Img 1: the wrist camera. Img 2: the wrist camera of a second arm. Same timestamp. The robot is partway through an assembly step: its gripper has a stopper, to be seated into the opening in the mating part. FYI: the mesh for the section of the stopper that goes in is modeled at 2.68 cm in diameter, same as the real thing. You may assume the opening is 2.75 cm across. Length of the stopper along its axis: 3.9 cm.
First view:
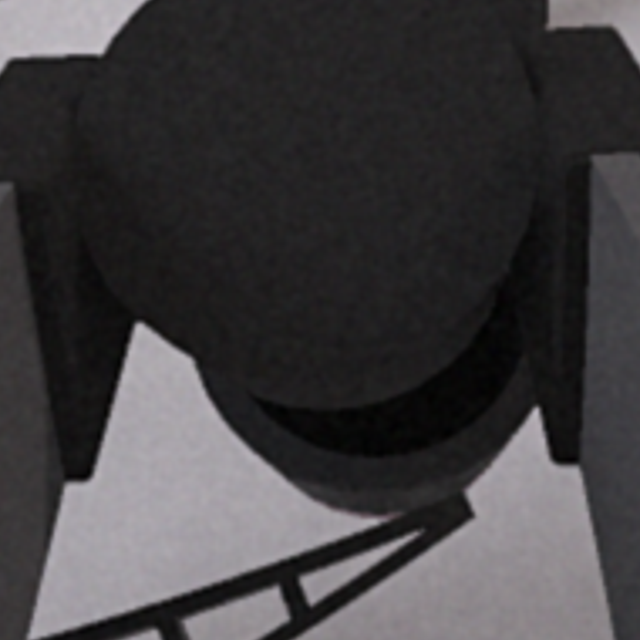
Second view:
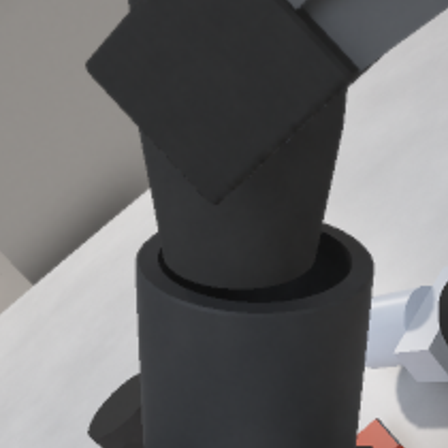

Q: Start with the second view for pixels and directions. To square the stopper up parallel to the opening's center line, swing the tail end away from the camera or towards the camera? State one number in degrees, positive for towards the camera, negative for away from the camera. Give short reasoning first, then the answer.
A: Leading end at x=239, y=252
10 mm back along its center line: x=240, y=185
If it were straight, that would be at x=240, y=184
The difference has a component of 0.6 px towards the camera
At about 2.66 px/mm, that's 0.6 / 2.66 = 0.2 mm
Its tail end leans asin(0.2 / 10) = 1° that way, so its leading end points away from the camera
So: -1
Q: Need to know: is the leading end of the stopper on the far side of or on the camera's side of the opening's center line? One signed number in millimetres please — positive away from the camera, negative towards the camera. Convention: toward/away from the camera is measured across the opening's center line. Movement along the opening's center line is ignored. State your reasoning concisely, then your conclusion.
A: Leading end at x=239, y=252, opening at x=255, y=256
Gap along the axis ≈ 1.5 mm
Pushed straight in, it lands at x=239, y=261
Its miss has a component of 5.9 px towards the camera
Scale that way ≈ 3.09 px/mm
Offset = 5.9 / 3.09 = 1.9 mm
So: -1.9
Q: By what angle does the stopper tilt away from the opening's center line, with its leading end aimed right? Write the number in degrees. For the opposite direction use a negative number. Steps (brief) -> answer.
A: Leading end at x=239, y=252
10 mm back along its center line: x=240, y=185
If it were straight, that would be at x=240, y=184
The difference has a component of 0.5 px left
At about 7.49 px/mm, that's 0.5 / 7.49 = 0.1 mm
Its tail end leans asin(0.1 / 10) = 1° that way, so its leading end points right
So: 1
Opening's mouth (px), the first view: x=375, y=303
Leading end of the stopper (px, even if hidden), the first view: x=345, y=285
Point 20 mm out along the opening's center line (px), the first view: x=370, y=248
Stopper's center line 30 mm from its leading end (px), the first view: x=314, y=187
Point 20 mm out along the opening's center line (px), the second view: x=258, y=119
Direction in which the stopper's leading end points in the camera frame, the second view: [-0.01, 0.89, 0.45]
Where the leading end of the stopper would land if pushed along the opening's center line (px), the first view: x=346, y=289
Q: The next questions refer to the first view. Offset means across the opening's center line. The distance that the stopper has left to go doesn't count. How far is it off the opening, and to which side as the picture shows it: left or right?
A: 2.6 mm to the left
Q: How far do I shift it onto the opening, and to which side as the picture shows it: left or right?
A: 2.6 mm to the right
